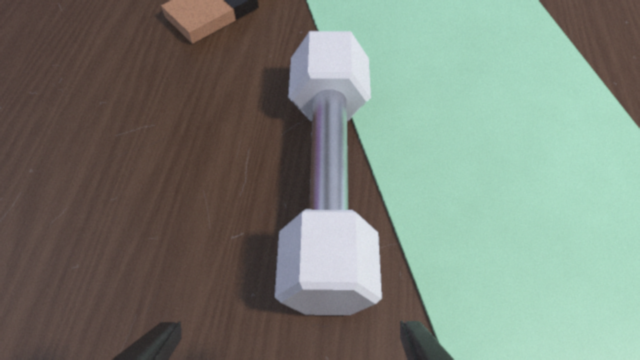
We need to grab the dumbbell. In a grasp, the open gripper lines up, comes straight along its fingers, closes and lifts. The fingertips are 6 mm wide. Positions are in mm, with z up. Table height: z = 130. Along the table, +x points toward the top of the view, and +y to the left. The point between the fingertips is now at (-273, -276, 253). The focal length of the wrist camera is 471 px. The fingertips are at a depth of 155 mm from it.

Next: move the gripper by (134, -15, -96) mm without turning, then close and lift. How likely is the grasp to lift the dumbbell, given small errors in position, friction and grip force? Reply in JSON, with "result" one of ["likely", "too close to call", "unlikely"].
{"result": "too close to call"}

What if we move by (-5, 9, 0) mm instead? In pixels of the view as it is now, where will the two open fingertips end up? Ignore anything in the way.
(151, 345) and (373, 345)

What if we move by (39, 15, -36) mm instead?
(183, 260) and (347, 260)

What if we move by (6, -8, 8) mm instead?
(203, 303) and (426, 303)

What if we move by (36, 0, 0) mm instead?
(196, 232) and (391, 231)

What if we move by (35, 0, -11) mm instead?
(202, 245) and (387, 244)

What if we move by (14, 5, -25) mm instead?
(191, 310) and (375, 310)
